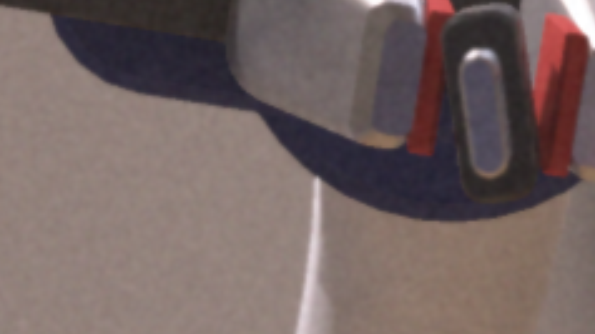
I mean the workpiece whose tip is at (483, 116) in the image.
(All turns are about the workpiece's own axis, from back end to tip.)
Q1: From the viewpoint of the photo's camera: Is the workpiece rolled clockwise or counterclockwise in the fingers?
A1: Counterclockwise

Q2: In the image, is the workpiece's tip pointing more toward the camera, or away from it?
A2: Toward

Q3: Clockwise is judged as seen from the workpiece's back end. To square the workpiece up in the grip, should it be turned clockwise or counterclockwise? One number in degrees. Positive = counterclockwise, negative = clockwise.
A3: 17

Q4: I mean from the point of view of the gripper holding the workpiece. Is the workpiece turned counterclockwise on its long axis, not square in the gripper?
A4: No
